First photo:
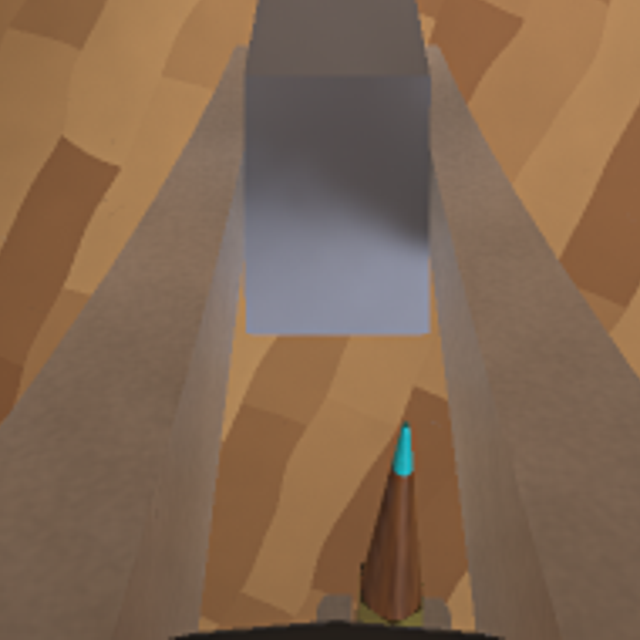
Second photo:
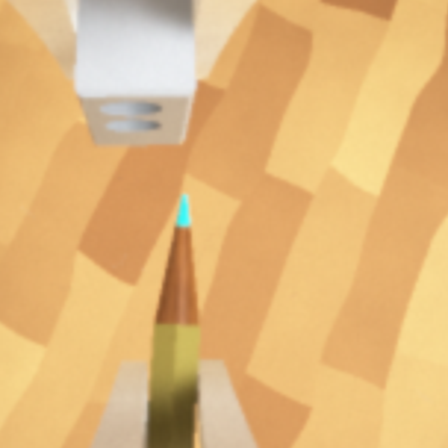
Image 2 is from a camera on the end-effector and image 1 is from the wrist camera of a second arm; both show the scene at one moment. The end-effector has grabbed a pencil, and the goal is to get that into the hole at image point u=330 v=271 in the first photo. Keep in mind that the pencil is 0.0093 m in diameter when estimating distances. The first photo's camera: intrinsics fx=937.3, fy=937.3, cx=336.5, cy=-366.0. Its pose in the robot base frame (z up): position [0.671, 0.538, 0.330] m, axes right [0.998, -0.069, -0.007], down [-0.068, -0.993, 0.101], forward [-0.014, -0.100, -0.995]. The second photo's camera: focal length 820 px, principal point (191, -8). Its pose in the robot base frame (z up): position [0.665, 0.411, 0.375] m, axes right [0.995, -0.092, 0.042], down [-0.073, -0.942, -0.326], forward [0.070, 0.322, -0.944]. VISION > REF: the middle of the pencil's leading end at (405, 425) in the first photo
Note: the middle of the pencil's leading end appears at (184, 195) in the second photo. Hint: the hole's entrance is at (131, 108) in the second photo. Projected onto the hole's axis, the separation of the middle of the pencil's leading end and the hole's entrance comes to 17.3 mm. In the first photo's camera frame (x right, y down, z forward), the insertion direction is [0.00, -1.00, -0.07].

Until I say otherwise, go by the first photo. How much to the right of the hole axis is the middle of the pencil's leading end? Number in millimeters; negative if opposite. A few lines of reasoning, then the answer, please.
Leading end at (405, 425), hole at (330, 271)
Gap along the axis ≈ 17.3 mm
Pushed straight in, it lands at (406, 297)
Its miss has a component of 76.6 px right
Scale that way ≈ 7.71 px/mm
Offset = 76.6 / 7.71 = 9.9 mm
=> 9.9
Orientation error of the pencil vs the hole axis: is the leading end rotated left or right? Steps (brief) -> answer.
Leading end at (405, 425)
20 mm back along its center line: (392, 570)
If it were straight, that would be at (405, 570)
The difference has a component of 12.6 px left
At about 7.71 px/mm, that's 12.6 / 7.71 = 1.6 mm
Its tail end leans asin(1.6 / 20) = 5° that way, so its leading end points right
=> right
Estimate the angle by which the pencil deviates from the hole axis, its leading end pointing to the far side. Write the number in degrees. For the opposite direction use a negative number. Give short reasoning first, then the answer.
Leading end at (405, 425)
20 mm back along its center line: (392, 570)
If it were straight, that would be at (405, 570)
The difference has a component of 1.8 px to the near side
At about 8.17 px/mm, that's 1.8 / 8.17 = 0.2 mm
Its tail end leans asin(0.2 / 20) = 1° that way, so its leading end points to the far side
=> 1
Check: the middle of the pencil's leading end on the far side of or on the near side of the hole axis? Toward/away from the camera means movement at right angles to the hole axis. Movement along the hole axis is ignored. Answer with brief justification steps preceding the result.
The first photo: leading end at (405, 425), hole at (330, 271)
The second photo: leading end at (184, 195), hole at (131, 108)
Let g be the gap along the axis, d the offset away from the first photo's camera, and s the offset to the right in the first photo
s ≈ 9.9 mm
In the first photo it looks 16.4 mm out along the axis: 0.79 g - 0.61 d + 0.03 s = 16.4
In the second photo it looks 15.8 mm out along the axis: 0.97 g + 0.23 d - 0.01 s = 15.8
Solving: g = 17.3 mm, d = -4.0 mm
=> near side
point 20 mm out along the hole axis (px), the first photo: (330, 414)
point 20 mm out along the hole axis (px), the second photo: (131, 214)
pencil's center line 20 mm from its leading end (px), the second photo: (177, 311)
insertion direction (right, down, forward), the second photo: [-0.02, -0.93, 0.36]
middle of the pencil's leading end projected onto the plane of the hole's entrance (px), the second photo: (182, 103)
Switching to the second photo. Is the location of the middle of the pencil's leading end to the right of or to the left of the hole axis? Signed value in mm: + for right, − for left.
9.8
